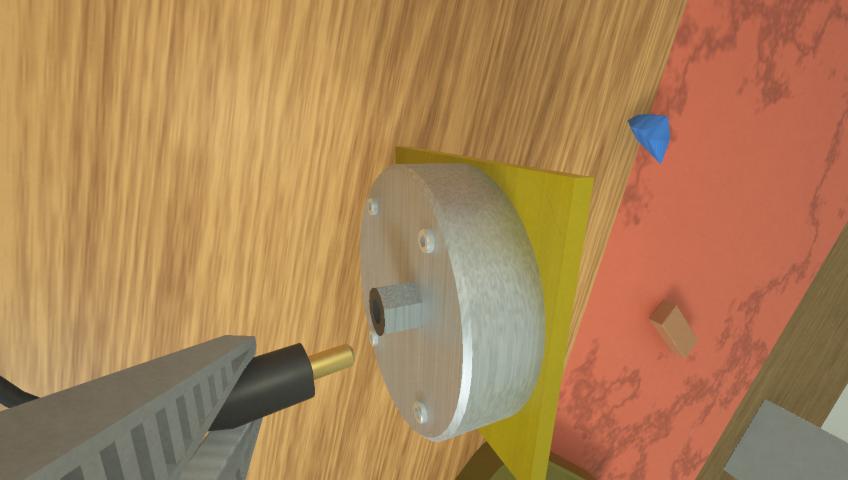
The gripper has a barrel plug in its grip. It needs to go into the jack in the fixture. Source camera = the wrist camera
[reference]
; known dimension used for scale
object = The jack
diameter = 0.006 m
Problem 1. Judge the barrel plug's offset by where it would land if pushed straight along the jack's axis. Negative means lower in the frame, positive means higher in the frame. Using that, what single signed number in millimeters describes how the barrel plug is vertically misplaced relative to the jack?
-9 mm

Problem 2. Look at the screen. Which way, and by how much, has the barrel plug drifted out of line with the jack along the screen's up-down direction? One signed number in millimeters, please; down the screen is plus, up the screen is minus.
+9 mm

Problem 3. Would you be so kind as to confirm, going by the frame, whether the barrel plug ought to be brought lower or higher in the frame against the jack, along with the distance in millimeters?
Higher, 9 mm

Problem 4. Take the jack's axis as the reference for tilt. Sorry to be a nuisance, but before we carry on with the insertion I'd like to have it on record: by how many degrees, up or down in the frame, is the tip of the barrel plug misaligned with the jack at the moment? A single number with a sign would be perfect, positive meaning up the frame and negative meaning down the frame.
+6°

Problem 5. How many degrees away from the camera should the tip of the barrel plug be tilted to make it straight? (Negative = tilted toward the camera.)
-5°

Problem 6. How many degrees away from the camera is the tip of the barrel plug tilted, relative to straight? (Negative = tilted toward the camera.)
5°
